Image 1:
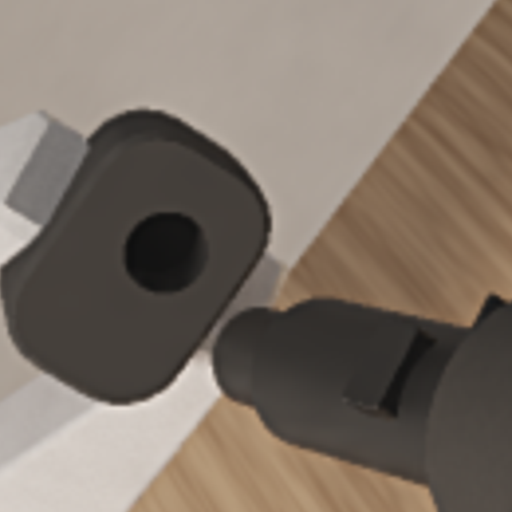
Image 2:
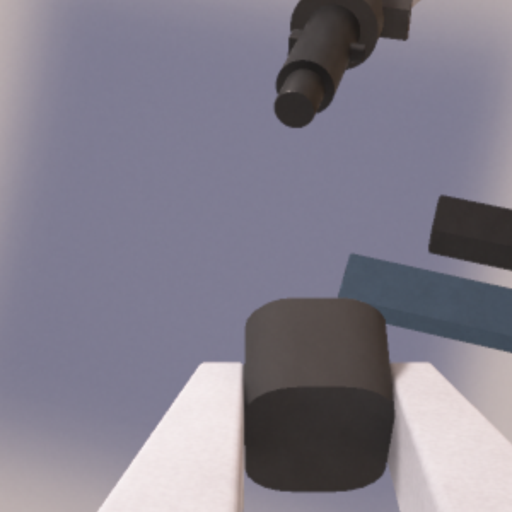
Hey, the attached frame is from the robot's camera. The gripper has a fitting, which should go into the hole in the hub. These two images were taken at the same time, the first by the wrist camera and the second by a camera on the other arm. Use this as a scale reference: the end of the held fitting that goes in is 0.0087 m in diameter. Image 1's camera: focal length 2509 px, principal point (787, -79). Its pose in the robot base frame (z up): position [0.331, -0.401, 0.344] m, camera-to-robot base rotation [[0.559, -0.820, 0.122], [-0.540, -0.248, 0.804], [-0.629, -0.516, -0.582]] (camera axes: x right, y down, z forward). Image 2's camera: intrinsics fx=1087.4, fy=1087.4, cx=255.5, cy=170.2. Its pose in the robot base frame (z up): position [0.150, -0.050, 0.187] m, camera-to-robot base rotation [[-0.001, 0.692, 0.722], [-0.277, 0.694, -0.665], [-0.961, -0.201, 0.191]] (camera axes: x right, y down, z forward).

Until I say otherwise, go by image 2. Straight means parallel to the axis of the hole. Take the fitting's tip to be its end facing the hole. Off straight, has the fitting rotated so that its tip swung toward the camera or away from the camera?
Toward the camera

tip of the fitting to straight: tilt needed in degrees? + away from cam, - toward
+17°

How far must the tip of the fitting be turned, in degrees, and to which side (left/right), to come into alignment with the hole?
13 degrees, right

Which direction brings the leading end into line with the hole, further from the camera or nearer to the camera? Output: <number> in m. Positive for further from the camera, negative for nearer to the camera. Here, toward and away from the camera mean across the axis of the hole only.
-0.004
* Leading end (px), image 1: (253, 355)
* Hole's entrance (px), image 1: (166, 252)
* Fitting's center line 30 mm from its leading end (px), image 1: (442, 405)
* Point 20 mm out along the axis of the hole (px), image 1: (188, 294)
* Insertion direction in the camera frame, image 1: [-0.34, -0.10, 0.93]
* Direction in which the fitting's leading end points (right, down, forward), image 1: [-0.66, 0.00, 0.75]
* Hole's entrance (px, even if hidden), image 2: (319, 363)
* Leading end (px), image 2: (294, 110)
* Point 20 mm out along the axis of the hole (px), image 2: (315, 265)
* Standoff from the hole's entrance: 0.064 m
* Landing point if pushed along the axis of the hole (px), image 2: (303, 377)
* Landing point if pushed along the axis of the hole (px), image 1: (170, 209)

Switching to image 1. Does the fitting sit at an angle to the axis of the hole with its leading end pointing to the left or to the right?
Left

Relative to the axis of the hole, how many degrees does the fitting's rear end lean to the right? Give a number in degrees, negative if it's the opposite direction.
21

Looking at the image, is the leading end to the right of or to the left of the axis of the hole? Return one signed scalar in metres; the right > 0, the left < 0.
0.001

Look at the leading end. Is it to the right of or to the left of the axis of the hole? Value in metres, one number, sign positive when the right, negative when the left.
0.001
